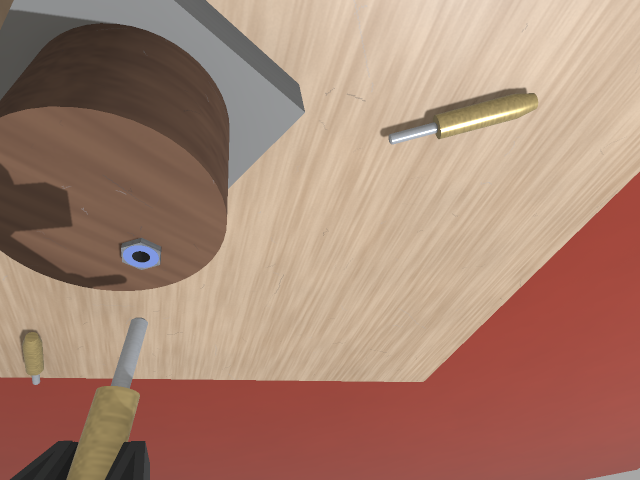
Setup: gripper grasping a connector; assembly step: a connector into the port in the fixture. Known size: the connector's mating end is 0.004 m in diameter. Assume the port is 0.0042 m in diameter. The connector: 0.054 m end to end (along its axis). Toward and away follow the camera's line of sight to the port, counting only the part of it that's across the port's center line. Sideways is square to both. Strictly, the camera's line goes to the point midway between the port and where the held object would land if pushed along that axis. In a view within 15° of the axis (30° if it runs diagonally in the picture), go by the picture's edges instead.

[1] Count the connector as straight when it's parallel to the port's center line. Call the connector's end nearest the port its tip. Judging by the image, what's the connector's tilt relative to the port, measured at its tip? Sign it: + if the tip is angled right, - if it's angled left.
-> 5°

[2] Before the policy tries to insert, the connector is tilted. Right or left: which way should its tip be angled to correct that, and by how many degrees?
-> Left, 5 degrees

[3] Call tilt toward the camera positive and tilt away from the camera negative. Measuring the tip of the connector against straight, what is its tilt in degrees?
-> +6°

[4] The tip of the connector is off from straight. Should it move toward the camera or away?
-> away

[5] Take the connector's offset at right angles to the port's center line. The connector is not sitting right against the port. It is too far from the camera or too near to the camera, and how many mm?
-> Too far from the camera, by 10.0 mm.

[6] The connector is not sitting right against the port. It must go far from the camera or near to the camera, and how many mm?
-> Near to the camera, by 10.0 mm.

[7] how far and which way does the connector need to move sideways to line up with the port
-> 2.7 mm left

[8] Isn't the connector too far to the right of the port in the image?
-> Yes
